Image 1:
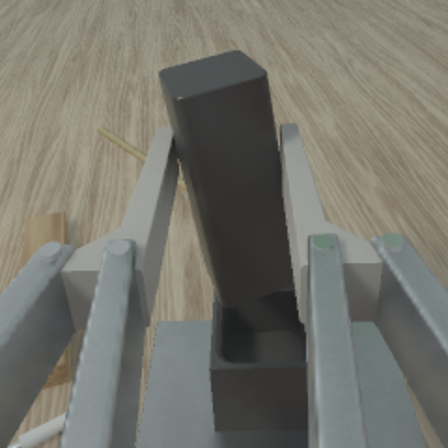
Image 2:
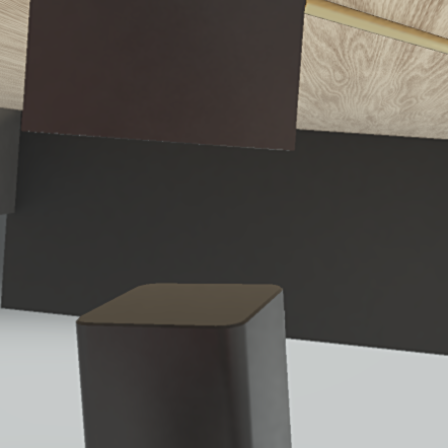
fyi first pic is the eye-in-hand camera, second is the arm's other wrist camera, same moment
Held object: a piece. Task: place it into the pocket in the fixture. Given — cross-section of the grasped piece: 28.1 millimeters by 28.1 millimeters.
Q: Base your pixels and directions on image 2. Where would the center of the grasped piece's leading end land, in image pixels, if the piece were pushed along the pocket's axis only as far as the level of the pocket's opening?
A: (195, 143)

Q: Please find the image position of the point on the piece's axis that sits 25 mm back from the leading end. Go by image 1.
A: (238, 212)

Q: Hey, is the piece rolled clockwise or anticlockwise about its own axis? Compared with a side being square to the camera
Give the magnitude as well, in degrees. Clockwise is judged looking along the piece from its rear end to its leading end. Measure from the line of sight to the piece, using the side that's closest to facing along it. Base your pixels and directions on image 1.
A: 11 degrees anticlockwise

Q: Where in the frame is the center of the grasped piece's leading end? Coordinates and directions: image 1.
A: (249, 269)

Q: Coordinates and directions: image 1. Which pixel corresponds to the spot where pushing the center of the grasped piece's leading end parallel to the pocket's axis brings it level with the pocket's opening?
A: (251, 322)

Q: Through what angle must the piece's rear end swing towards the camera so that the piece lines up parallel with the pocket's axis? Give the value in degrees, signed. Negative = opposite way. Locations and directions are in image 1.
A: 2

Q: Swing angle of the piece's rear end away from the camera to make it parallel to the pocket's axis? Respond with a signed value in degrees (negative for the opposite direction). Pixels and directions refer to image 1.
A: -2

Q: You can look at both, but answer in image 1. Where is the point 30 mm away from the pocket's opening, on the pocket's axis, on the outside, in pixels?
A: (262, 260)

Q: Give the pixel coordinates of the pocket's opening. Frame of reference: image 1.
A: (263, 320)

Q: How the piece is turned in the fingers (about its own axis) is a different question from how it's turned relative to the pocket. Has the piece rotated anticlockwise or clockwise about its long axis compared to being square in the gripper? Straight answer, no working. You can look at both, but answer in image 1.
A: Anticlockwise

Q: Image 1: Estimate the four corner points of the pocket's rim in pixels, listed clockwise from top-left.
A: (222, 289), (300, 287), (310, 357), (219, 359)

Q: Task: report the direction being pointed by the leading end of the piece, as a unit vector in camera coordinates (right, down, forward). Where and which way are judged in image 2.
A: [-0.06, -1.00, -0.06]

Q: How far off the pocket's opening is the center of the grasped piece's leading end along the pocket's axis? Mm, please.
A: 26 mm

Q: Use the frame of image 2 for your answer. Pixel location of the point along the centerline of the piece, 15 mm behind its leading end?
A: (190, 390)

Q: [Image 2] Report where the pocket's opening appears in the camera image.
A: (169, 141)

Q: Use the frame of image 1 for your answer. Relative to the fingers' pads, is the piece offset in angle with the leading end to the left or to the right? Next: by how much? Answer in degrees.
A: 8 degrees right

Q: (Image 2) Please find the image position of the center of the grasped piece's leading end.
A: (184, 301)

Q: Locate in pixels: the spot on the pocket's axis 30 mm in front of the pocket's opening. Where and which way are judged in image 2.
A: (156, 321)

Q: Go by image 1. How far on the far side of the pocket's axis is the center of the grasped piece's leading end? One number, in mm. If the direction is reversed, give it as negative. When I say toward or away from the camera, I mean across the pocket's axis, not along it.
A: -1

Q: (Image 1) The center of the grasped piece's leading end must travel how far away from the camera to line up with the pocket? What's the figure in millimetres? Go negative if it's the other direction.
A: 1

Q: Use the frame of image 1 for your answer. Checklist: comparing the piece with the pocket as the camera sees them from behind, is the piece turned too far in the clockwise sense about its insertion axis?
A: No

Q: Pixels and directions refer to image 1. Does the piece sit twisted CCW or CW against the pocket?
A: It sits twisted 18° CCW.

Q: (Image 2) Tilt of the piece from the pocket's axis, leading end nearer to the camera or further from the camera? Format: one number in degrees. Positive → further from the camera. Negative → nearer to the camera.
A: -2

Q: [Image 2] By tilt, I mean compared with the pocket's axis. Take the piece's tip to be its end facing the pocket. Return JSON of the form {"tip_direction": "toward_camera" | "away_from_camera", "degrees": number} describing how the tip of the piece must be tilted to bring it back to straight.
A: {"tip_direction": "away_from_camera", "degrees": 2}
